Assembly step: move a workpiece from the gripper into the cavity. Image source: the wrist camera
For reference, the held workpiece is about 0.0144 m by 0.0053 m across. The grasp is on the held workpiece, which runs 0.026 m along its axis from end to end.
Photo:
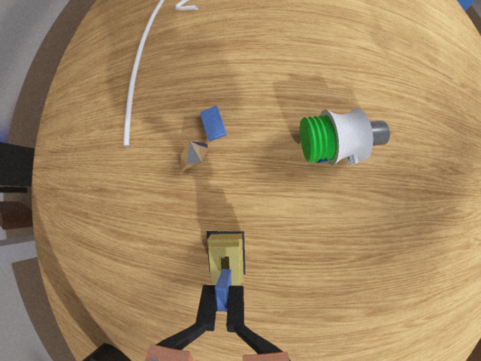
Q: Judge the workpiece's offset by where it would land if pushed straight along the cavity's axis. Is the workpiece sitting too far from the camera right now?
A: Yes

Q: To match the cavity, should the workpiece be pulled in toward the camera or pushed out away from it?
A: Pulled in

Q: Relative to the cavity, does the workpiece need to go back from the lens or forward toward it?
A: Forward toward the lens, 4.4 mm.

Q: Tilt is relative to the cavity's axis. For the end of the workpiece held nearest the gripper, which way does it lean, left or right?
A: left

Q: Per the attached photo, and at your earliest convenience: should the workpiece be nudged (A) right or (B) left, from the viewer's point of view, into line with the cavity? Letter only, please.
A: B

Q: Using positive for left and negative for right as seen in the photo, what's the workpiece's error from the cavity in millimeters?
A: -3.1 mm

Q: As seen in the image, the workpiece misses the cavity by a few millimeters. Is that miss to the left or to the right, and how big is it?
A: To the right, 3.1 mm
